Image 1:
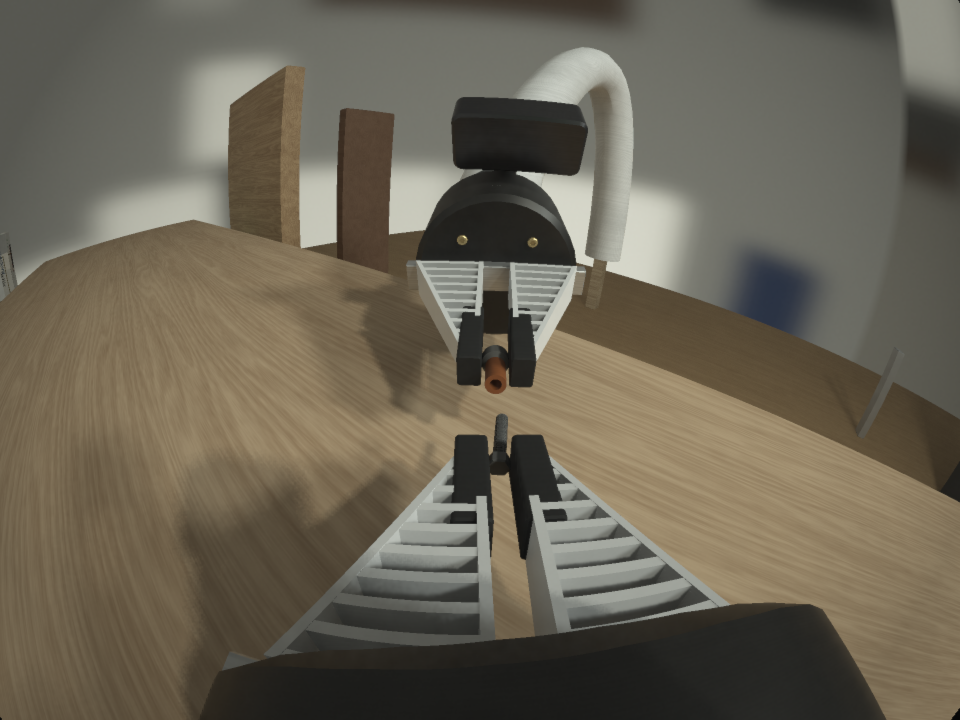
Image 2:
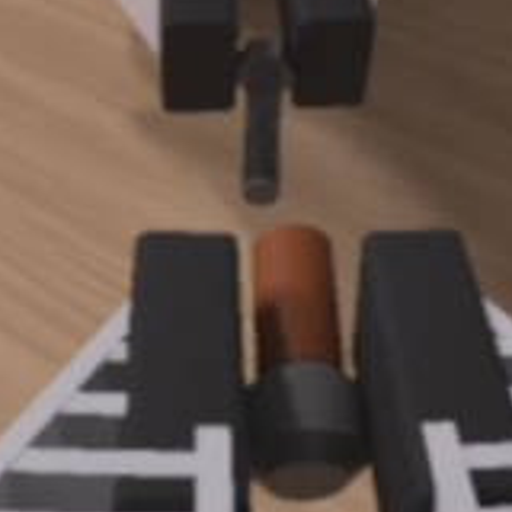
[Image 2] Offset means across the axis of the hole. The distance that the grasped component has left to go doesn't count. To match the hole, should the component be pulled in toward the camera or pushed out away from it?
Pulled in

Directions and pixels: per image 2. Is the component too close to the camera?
No.

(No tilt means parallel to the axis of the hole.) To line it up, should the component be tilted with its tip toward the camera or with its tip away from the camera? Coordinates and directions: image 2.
Tilt it 4.1° with its tip away from the camera.

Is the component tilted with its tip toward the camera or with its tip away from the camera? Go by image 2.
It's tilted 4.1° with its tip toward the camera.

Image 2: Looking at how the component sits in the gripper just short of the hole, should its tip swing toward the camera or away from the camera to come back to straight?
Its tip should swing 4.1° away from the camera.

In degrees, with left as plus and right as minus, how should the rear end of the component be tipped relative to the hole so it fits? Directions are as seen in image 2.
+3.0°

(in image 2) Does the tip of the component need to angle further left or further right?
Further right

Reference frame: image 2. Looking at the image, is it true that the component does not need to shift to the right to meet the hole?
No
